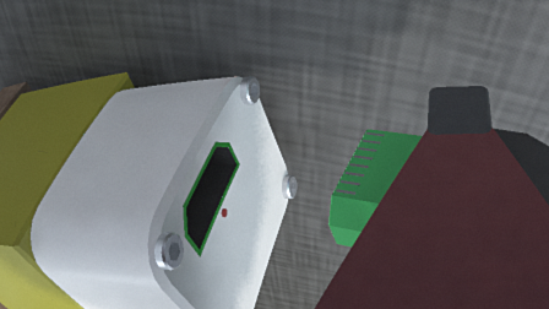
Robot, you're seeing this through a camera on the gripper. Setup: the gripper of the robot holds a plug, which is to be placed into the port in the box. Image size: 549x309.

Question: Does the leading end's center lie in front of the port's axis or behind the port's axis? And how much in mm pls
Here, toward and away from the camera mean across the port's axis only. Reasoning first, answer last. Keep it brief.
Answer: Leading end at [354, 177], port at [210, 190]
Gap along the axis ≈ 32.9 mm
Pushed straight in, it lands at [201, 176]
Its miss has a component of 9.2 px toward the viewer
Scale that way ≈ 2.6 px/mm
Offset = 9.2 / 2.6 = 3.5 mm
Answer: in front, 3.5 mm

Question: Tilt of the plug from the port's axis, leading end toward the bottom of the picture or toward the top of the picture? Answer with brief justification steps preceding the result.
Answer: Leading end at [354, 177]
10 mm back along its center line: [406, 185]
If it were straight, that would be at [409, 178]
The difference has a component of 7.3 px toward the bottom of the picture
At about 5.72 px/mm, that's 7.3 / 5.72 = 1.3 mm
Its tail end leans asin(1.3 / 10) = 7° that way, so its leading end points toward the top of the picture
Answer: up

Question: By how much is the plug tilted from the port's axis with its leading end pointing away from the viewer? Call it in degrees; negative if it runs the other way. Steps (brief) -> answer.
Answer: Leading end at [354, 177]
10 mm back along its center line: [406, 185]
If it were straight, that would be at [409, 178]
The difference has a component of 1.2 px toward the viewer
At about 0.95 px/mm, that's 1.2 / 0.95 = 1.3 mm
Its tail end leans asin(1.3 / 10) = 7° that way, so its leading end points away from the viewer
Answer: 7

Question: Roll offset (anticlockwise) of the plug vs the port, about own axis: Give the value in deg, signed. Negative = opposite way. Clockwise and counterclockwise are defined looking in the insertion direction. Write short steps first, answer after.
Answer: Across its leading end, its midline runs from [329, 228] to [376, 134]
Matched to the port, that would run from [329, 228] to [376, 134]
So it's rolled about 0°
Answer: 0

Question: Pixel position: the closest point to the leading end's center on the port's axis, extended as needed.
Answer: [359, 192]

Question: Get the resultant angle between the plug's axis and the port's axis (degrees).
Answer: 10°
